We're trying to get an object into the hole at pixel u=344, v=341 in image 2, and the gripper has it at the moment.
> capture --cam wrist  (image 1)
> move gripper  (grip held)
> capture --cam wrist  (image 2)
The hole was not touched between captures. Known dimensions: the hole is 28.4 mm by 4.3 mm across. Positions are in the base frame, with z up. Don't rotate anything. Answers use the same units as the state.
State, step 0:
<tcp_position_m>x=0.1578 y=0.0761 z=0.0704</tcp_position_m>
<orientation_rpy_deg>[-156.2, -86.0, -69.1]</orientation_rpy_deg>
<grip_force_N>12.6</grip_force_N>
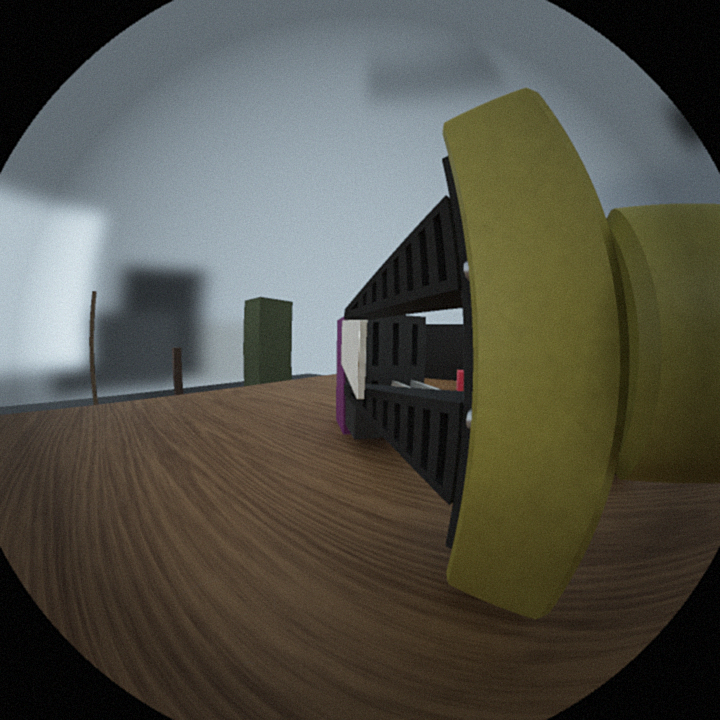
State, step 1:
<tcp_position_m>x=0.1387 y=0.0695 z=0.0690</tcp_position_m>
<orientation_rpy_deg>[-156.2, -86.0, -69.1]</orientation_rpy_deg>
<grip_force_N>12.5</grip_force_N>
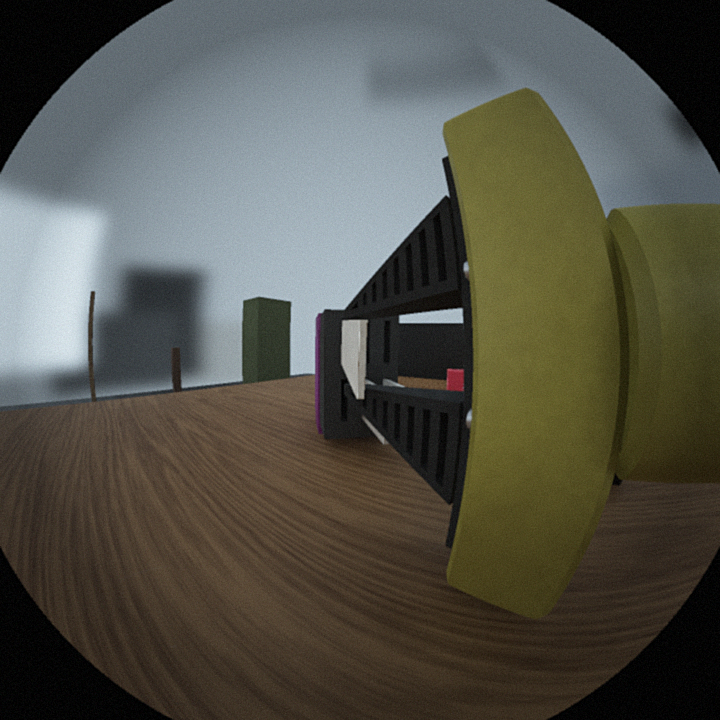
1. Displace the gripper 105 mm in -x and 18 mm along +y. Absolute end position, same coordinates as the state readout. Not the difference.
x=0.0337 y=0.0875 z=0.0690

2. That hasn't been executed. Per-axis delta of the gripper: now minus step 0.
x=-0.0191 y=-0.0066 z=-0.0014
